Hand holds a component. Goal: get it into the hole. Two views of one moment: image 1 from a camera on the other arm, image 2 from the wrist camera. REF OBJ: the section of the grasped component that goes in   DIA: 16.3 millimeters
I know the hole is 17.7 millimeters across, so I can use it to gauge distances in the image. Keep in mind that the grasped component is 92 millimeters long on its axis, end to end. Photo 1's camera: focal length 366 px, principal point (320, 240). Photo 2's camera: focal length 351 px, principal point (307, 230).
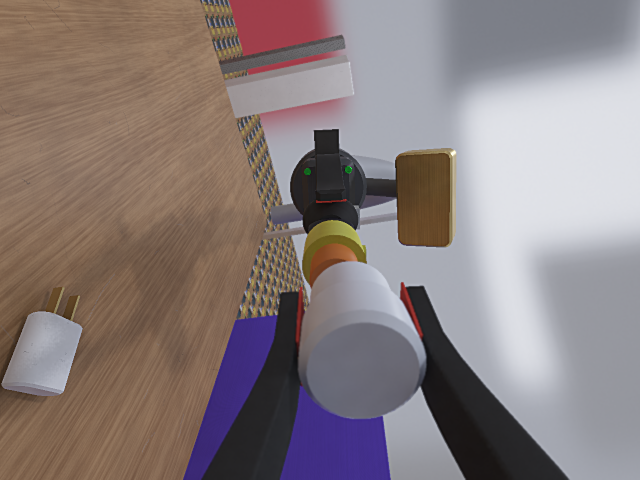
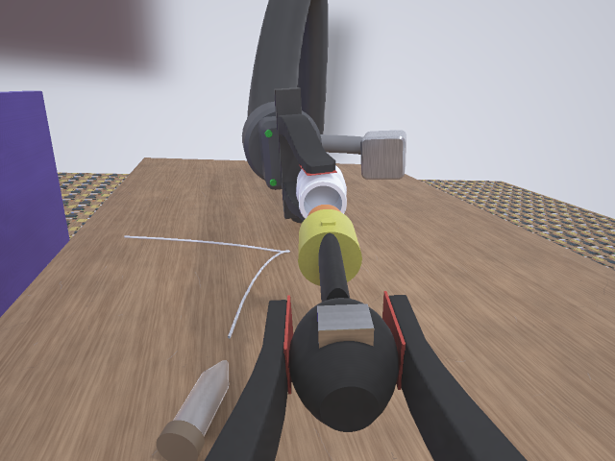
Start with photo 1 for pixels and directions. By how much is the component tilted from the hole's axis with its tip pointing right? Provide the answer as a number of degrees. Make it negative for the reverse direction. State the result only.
0
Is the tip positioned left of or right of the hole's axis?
Left
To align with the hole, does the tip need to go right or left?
Right
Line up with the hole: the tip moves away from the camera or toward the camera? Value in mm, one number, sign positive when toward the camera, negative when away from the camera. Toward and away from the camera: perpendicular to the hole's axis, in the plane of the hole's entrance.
-1
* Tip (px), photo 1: (335, 282)
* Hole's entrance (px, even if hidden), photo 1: (350, 298)
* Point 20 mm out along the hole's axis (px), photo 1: (345, 271)
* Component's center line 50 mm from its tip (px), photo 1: (331, 236)
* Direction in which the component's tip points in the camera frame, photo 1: [-0.01, 0.29, -0.96]
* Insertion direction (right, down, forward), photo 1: [0.00, 0.29, -0.96]
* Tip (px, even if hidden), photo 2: (324, 221)
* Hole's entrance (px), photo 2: (322, 204)
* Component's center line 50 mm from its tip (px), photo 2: (333, 287)
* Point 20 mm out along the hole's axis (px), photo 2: (325, 222)
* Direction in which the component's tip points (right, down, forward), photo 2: [-0.01, -0.43, 0.90]
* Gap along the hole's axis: 11 mm
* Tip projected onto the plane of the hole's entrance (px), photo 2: (323, 211)
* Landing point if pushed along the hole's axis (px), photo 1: (337, 298)
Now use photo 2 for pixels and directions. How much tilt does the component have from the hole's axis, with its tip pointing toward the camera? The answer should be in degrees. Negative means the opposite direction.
0
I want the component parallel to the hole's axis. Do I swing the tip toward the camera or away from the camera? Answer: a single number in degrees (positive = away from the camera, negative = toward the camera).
0
